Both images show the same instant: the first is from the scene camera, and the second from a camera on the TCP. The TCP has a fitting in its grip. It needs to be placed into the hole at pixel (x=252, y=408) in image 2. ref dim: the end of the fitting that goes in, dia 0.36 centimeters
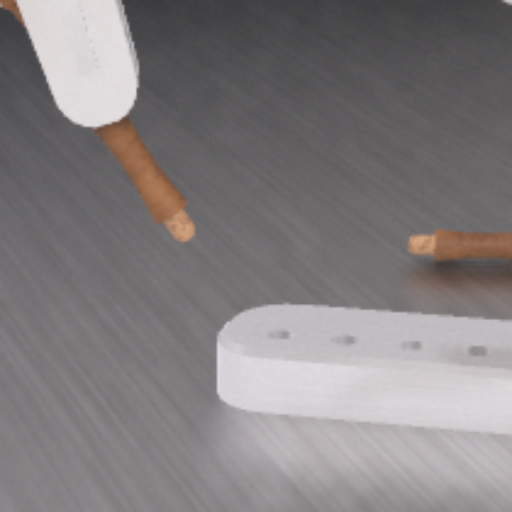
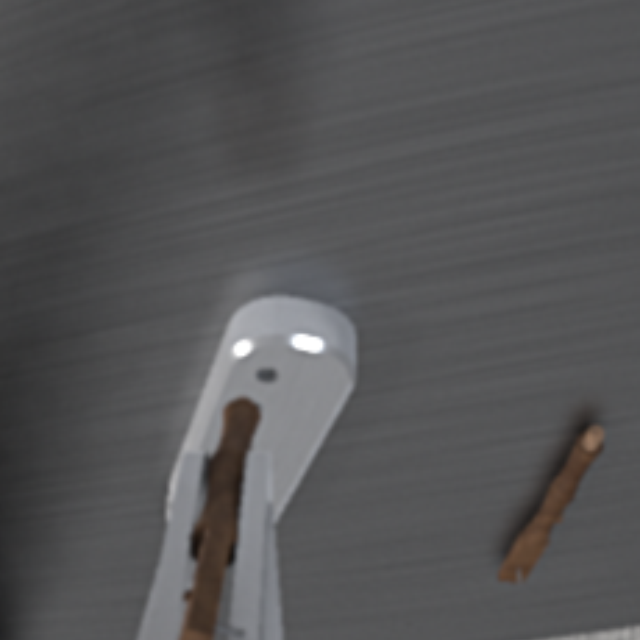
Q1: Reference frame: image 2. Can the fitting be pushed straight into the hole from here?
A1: No. Swing the fitting's back end 3 degrees right and 32 degrees farther from the camera, pivoting on its leading end. Move the fitting 1.4 mm right and 23.4 mm farther from the camera. Then guide it straight in.

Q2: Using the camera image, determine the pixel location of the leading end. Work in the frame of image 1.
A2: (188, 237)

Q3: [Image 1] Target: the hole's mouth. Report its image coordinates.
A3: (345, 340)

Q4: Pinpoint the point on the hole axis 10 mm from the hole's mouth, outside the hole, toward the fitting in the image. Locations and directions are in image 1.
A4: (345, 277)

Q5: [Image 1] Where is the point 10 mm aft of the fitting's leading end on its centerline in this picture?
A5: (151, 183)

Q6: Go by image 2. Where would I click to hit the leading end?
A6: (244, 404)

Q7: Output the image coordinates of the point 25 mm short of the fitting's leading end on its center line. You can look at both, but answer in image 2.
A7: (228, 476)

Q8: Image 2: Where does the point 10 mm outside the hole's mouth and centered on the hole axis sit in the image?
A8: (249, 454)

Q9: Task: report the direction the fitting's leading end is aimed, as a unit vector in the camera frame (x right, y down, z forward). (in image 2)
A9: [0.00, -0.36, 0.93]

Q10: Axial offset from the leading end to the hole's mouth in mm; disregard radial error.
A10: 16.6 mm

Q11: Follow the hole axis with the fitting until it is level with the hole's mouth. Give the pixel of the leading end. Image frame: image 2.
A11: (250, 323)

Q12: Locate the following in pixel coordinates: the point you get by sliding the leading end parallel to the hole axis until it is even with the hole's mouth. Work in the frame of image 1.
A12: (190, 342)
